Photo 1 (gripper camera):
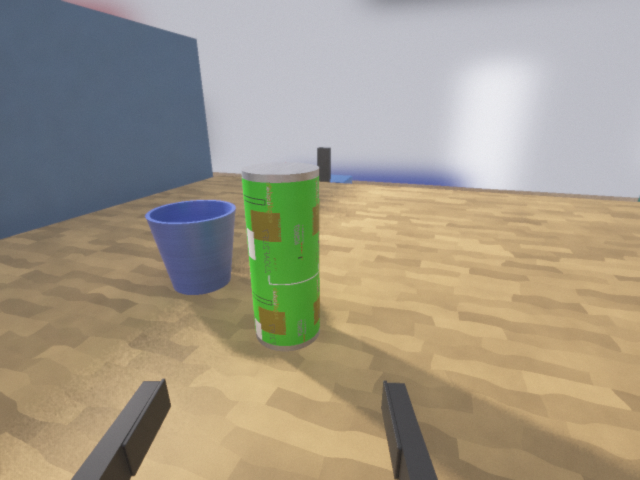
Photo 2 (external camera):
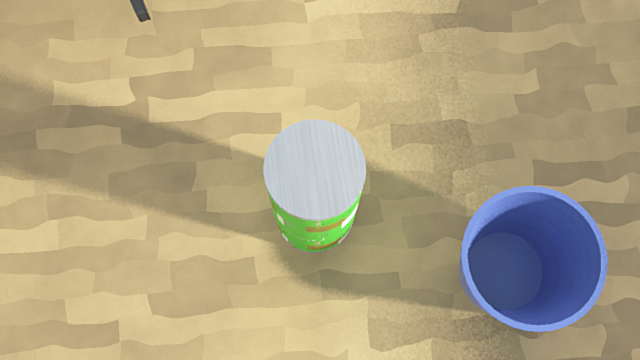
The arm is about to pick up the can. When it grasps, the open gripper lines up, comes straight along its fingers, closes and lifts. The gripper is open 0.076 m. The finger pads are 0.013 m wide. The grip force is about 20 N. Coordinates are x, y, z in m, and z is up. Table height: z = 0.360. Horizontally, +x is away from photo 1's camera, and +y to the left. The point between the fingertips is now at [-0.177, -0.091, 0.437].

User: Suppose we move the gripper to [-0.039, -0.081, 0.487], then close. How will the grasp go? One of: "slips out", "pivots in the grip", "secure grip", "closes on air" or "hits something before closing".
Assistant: secure grip
